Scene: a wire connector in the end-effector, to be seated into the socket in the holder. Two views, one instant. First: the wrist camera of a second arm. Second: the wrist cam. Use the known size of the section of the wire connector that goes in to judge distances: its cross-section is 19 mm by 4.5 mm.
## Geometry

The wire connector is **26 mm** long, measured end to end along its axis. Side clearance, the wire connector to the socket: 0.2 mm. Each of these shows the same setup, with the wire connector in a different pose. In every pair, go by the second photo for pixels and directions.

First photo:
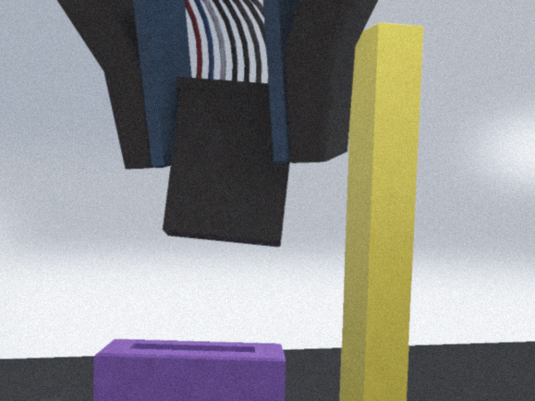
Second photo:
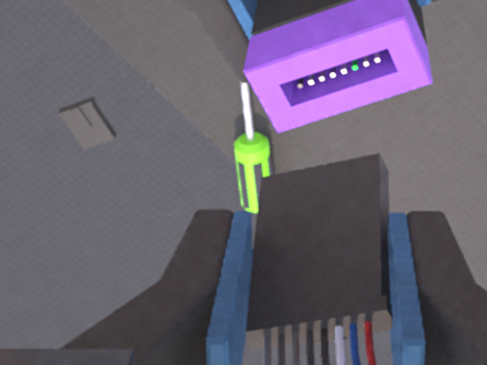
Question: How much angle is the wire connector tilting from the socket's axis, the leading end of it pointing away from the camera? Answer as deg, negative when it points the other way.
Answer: -12
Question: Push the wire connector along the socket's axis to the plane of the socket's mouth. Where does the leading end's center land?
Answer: (327, 107)
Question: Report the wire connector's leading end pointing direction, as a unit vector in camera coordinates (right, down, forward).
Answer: [0.02, -0.68, 0.73]
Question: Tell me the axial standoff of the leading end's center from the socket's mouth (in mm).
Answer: 17

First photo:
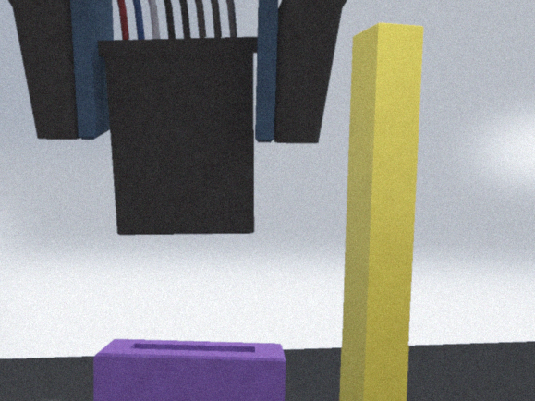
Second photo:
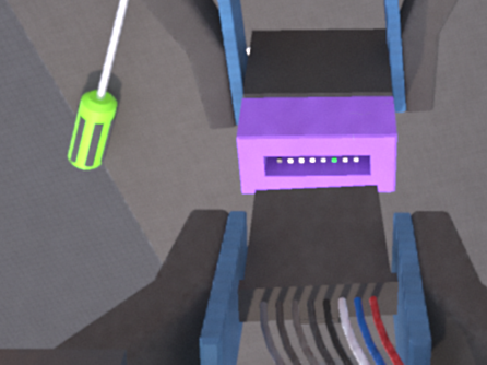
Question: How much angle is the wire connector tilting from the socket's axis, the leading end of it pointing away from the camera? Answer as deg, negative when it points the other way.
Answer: 14
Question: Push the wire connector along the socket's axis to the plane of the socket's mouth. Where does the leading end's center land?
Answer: (318, 123)
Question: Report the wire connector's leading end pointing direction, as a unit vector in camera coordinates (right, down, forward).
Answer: [-0.04, -0.33, 0.94]
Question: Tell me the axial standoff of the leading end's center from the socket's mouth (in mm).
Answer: 18
